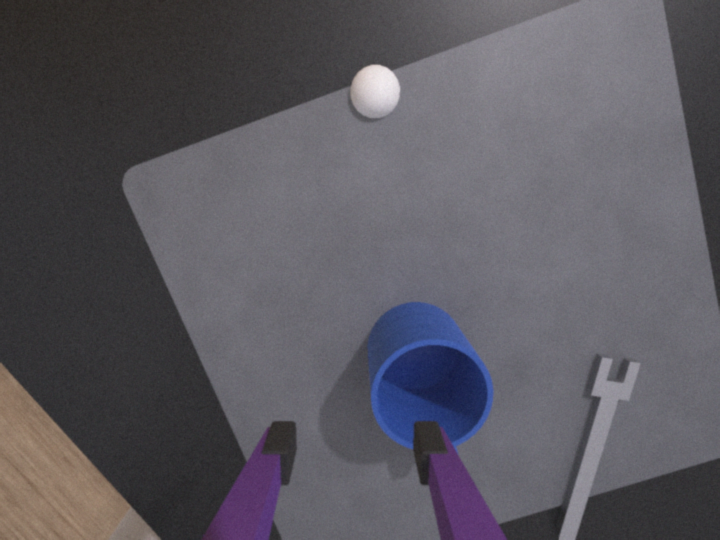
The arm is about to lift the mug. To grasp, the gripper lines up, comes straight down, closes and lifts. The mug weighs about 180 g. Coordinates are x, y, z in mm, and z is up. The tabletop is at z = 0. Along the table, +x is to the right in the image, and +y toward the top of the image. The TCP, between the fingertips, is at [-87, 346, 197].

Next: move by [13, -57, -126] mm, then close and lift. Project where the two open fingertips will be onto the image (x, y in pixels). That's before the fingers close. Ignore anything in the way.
[347, 398] and [404, 398]

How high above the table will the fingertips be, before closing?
71 mm

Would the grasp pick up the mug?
Yes.
